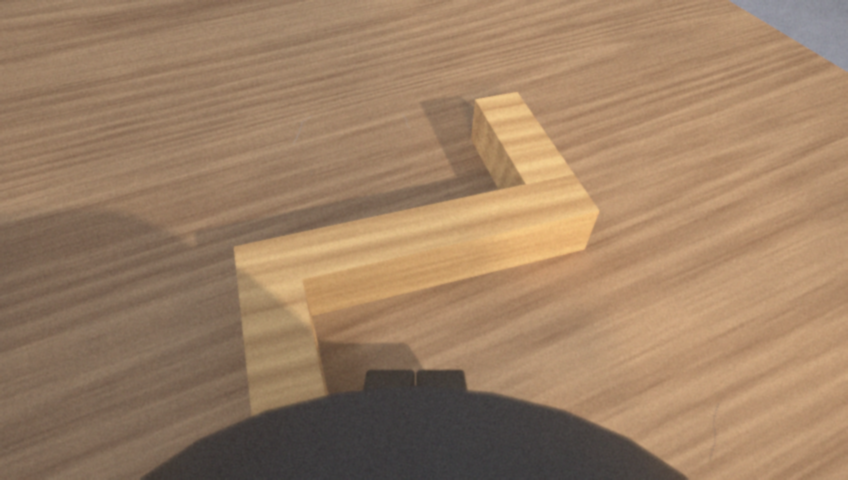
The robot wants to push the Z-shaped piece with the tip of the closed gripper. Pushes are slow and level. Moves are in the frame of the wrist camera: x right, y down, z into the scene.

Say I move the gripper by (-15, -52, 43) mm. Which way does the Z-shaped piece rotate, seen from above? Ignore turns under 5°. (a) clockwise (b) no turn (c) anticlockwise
a

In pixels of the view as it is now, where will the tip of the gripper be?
(366, 167)

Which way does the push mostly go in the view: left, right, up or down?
up

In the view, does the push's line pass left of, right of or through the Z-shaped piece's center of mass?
Left of it

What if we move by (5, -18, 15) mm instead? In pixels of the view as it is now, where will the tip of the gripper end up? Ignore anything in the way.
(434, 292)
